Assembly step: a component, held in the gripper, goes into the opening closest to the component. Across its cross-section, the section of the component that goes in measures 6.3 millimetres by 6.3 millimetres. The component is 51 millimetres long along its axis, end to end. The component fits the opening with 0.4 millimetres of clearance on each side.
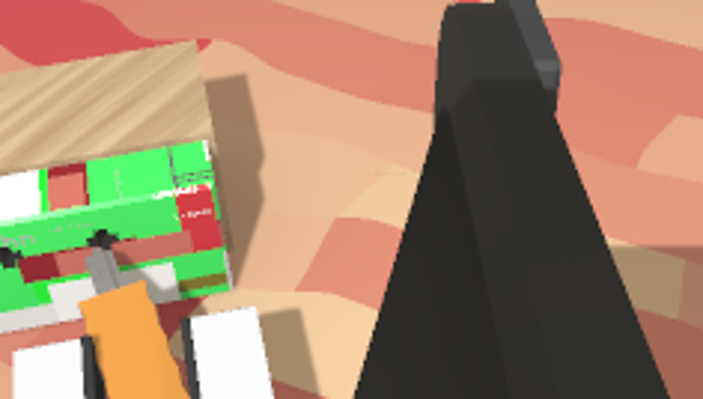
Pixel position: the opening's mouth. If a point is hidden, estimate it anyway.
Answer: [102, 240]
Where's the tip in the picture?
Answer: [98, 256]
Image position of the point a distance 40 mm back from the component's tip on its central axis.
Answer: [147, 394]
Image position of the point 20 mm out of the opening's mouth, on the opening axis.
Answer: [108, 307]
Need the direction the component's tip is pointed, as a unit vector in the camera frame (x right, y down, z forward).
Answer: [-0.35, -0.65, 0.67]
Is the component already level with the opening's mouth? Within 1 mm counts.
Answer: No
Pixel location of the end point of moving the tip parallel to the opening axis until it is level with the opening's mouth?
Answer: [97, 240]
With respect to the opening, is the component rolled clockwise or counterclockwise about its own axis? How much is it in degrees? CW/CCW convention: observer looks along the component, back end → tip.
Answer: Unclear from this view: probably between 9 degrees clockwise and 28 degrees counterclockwise. A closer look or another angle would help.
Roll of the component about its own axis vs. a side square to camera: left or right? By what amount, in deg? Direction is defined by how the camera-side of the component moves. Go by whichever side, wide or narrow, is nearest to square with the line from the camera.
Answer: Hard to tell from this view: probably between 27 degrees left and 10 degrees right. A closer look or another angle would help.
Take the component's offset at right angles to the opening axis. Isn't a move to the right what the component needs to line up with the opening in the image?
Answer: Yes
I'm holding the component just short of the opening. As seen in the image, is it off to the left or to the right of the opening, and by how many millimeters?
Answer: To the left, 1 mm
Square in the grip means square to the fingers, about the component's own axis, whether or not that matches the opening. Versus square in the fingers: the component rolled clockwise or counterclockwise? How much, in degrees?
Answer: Unclear from this view: probably between 4 degrees clockwise and 33 degrees counterclockwise. A closer look or another angle would help.
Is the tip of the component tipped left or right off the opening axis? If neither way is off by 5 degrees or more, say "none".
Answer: Left
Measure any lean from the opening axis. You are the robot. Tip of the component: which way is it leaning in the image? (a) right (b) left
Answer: b
